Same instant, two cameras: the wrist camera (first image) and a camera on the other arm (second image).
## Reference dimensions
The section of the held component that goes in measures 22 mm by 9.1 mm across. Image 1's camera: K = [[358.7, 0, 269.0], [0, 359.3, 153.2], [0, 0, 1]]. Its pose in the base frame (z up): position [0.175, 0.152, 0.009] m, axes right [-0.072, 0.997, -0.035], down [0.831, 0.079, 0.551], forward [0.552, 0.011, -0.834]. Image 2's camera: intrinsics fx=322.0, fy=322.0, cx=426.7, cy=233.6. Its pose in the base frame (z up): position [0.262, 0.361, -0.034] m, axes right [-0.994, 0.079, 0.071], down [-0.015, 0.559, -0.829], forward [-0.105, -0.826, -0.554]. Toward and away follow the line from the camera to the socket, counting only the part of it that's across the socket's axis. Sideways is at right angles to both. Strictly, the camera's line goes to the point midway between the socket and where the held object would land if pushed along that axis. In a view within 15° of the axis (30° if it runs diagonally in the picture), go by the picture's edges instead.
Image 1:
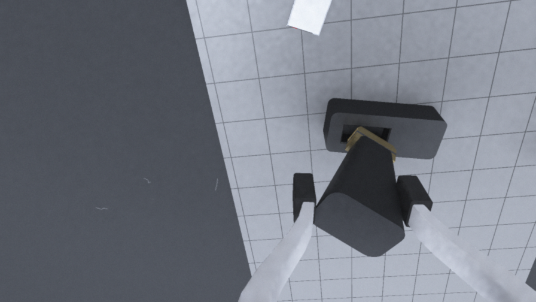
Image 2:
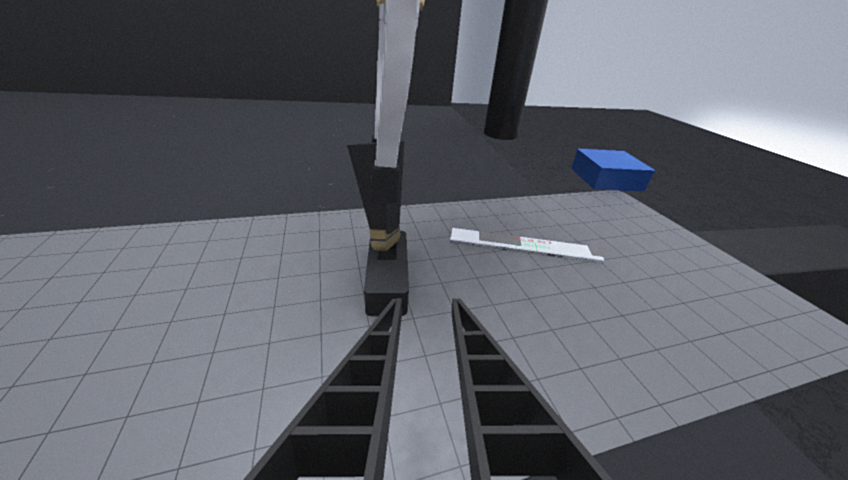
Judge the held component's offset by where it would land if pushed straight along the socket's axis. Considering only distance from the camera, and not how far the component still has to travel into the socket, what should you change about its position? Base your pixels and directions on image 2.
Move it farther from the camera
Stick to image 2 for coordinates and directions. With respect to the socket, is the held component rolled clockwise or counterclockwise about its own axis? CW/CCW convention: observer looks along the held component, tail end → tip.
clockwise
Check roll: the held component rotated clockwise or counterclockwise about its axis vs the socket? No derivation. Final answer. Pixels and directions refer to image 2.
clockwise
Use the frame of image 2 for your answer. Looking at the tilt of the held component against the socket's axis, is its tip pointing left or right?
right
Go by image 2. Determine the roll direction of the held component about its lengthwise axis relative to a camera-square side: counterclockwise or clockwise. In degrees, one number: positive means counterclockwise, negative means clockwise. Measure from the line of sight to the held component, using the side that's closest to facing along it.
-25
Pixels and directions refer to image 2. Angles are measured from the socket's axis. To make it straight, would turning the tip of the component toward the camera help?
No
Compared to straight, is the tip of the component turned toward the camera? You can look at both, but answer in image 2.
Yes
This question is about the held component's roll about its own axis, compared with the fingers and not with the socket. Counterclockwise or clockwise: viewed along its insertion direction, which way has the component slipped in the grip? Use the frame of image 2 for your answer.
It has slipped clockwise in the grip.
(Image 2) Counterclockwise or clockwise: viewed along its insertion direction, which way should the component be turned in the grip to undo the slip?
It should be turned counterclockwise in the grip.
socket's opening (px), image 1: (365, 136)
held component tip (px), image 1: (372, 141)
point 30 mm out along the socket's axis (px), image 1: (378, 170)
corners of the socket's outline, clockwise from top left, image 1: (344, 125), (390, 129), (385, 146), (341, 142)
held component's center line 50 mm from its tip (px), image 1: (358, 211)
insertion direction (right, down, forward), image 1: [0.03, -0.55, 0.83]
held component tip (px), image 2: (386, 244)
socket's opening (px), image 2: (387, 247)
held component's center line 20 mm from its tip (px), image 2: (383, 212)
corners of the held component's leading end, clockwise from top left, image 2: (374, 250), (387, 239), (398, 240), (386, 250)
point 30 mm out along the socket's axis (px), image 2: (387, 204)
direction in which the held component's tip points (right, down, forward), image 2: [0.05, 0.95, 0.30]
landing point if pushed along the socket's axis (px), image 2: (386, 250)
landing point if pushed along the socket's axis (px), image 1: (371, 136)
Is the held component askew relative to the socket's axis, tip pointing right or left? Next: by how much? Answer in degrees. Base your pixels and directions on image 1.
right, 17°
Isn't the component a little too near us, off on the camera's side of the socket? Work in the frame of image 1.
No
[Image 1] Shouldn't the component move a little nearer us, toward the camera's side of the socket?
Yes
